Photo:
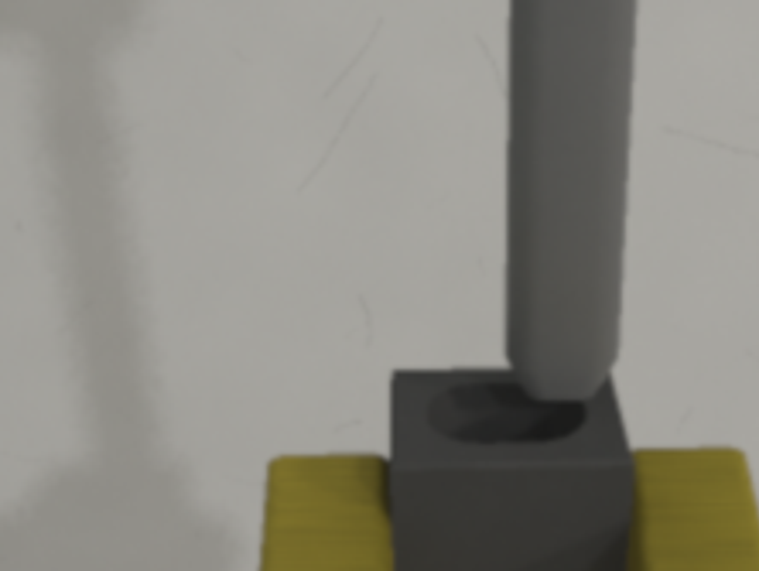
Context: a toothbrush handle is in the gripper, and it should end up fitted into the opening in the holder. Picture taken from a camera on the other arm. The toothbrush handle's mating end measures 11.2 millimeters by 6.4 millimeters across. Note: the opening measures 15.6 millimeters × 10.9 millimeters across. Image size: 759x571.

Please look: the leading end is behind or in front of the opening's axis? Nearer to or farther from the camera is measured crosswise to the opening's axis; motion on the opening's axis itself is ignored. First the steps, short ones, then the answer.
Leading end at (560, 391), opening at (505, 412)
Gap along the axis ≈ 0.5 mm
Pushed straight in, it lands at (560, 396)
Its miss has a component of 17.4 px away from the viewer
Scale that way ≈ 5.47 px/mm
Offset = 17.4 / 5.47 = 3.2 mm
=> behind
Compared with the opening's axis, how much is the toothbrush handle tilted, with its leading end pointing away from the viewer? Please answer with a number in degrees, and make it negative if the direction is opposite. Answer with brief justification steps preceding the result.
Leading end at (560, 391)
30 mm back along its center line: (570, 88)
If it were straight, that would be at (572, 99)
The difference has a component of 13.7 px away from the viewer
At about 3.95 px/mm, that's 13.7 / 3.95 = 3.5 mm
Its back end leans asin(3.5 / 30) = 7° that way, so its leading end points toward the viewer
=> -7
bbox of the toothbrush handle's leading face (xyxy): [526, 383, 594, 400]
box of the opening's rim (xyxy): [425, 382, 586, 443]
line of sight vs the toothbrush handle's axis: 65 degrees
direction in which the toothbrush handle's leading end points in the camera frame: [0.03, 0.91, 0.42]
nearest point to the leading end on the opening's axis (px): (505, 407)
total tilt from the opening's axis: 7 degrees
